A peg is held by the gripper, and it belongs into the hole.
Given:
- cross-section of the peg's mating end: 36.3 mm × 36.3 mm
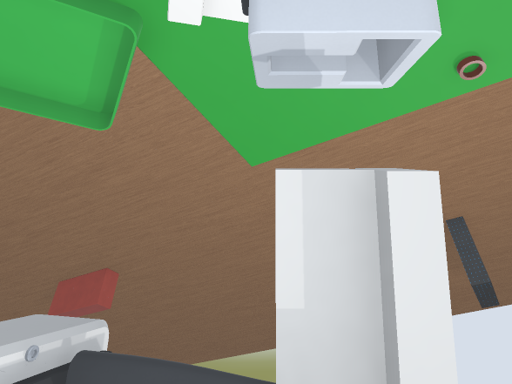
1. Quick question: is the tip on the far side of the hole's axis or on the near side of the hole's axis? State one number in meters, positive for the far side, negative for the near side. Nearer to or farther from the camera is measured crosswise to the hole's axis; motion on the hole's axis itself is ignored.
-0.0063
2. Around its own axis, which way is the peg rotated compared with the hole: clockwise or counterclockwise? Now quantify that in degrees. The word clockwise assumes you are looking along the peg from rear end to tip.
0 degrees
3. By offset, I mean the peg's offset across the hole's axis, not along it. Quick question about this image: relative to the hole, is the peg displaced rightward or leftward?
It's displaced rightward.
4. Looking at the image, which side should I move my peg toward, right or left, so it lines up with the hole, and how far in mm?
Left, 1.4 mm
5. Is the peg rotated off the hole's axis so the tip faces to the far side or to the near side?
Near side
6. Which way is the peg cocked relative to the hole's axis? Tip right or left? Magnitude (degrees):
Right, 1 degree
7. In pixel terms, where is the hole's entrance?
[333, 65]
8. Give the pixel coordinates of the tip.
[343, 169]
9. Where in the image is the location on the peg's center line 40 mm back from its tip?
[349, 336]
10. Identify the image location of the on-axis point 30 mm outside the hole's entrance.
[337, 164]
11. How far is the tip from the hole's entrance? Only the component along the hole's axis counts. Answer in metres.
0.0318 m
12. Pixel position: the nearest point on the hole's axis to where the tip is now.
[338, 171]
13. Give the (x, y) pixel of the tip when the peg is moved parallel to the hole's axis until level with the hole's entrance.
[337, 58]
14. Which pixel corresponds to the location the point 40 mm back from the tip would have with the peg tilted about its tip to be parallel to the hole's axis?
[352, 343]
